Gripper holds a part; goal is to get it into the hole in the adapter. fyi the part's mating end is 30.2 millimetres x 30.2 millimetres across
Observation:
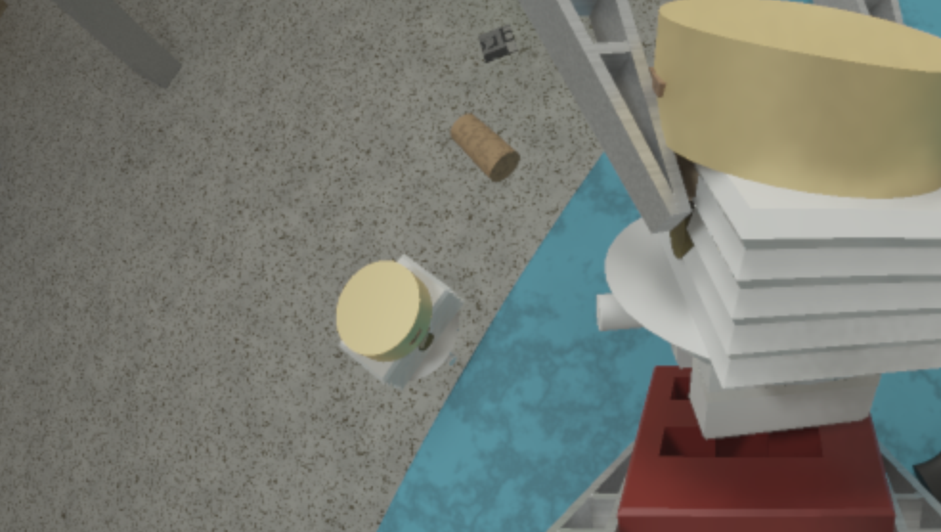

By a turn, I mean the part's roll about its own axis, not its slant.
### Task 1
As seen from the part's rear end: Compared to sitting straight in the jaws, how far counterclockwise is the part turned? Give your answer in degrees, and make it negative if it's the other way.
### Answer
-16
